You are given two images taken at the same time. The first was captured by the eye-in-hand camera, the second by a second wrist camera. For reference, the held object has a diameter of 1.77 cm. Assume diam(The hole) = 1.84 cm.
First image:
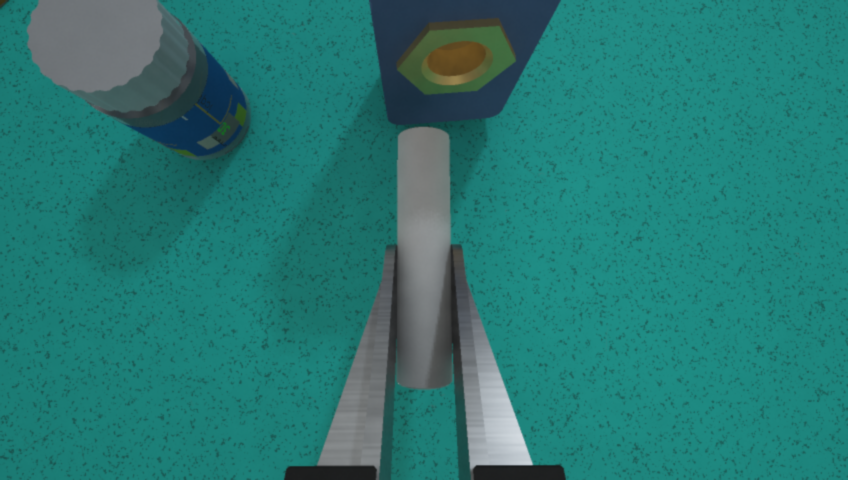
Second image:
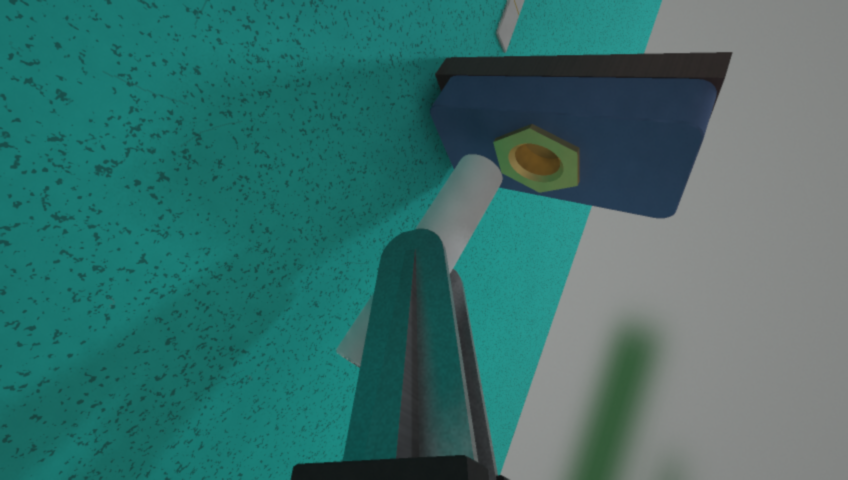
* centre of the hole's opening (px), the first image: [456, 65]
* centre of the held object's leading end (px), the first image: [423, 138]
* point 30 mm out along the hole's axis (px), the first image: [467, 157]
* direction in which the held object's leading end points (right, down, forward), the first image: [0.00, -0.99, 0.12]
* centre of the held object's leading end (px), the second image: [480, 172]
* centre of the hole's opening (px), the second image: [535, 163]
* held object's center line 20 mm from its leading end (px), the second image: [456, 211]
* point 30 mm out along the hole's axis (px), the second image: [505, 224]
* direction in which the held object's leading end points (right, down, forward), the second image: [0.49, -0.78, 0.40]
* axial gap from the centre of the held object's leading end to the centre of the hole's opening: 1.73 cm
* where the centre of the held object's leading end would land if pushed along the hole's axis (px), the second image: [498, 138]
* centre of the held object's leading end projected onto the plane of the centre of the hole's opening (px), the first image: [418, 90]
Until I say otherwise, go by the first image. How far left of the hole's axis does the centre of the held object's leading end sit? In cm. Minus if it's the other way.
+1.34
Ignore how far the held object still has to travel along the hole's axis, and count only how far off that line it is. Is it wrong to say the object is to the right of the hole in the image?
Yes
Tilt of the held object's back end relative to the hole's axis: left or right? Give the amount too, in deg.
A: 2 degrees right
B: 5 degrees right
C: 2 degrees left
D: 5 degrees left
D
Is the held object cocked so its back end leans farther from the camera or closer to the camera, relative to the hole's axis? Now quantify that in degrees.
1 degree closer
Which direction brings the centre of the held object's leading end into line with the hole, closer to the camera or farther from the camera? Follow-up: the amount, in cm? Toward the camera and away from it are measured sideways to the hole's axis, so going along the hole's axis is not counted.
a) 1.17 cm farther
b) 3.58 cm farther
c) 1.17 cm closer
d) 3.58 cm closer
c
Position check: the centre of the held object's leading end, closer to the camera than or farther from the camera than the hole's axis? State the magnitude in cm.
1.17 cm farther
